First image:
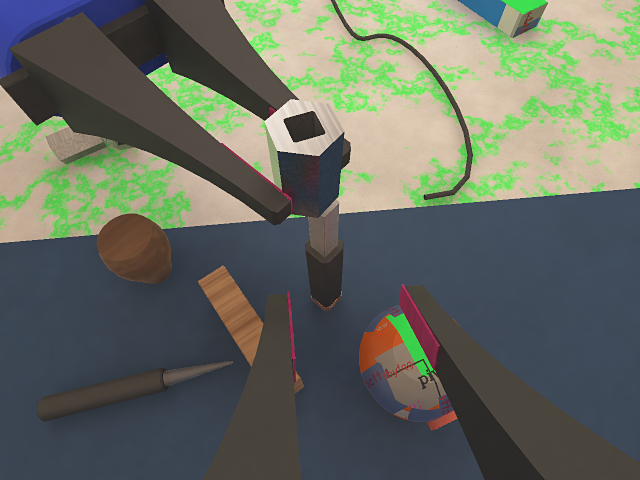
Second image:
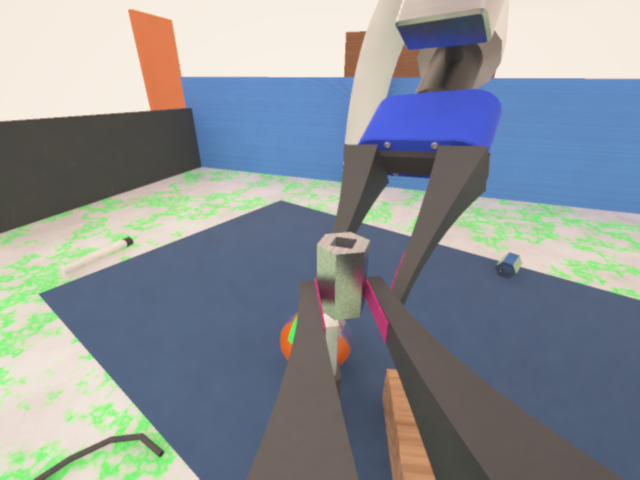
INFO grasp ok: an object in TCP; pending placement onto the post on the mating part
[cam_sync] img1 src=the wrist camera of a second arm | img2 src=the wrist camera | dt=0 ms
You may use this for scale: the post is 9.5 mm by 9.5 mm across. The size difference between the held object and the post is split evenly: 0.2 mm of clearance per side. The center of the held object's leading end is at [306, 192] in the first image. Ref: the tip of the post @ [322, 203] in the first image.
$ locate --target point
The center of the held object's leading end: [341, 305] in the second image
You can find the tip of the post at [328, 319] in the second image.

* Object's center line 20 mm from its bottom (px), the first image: [305, 156]
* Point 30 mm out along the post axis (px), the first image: [321, 150]
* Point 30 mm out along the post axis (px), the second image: [329, 268]
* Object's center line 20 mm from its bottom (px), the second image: [342, 269]
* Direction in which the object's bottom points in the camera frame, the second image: [0.00, 0.91, 0.42]
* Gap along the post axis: 10.8 mm
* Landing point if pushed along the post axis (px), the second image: [340, 322]
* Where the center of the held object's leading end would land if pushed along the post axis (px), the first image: [308, 208]

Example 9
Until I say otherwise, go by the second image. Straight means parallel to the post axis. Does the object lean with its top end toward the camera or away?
away

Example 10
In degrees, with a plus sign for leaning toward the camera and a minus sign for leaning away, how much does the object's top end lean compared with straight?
-2°

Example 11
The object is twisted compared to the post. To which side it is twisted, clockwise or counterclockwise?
Clockwise

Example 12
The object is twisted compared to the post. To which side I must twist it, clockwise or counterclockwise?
Counterclockwise

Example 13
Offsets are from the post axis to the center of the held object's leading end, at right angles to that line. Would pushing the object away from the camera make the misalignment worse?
No

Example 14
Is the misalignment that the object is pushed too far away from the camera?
No

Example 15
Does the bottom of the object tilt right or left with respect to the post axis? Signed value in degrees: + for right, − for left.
1

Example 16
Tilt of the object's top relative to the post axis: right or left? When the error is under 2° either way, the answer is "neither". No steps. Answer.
neither

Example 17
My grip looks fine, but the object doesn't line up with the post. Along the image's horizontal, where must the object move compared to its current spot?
To the left of it.

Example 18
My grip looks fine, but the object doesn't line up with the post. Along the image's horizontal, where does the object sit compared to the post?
To the right of it.
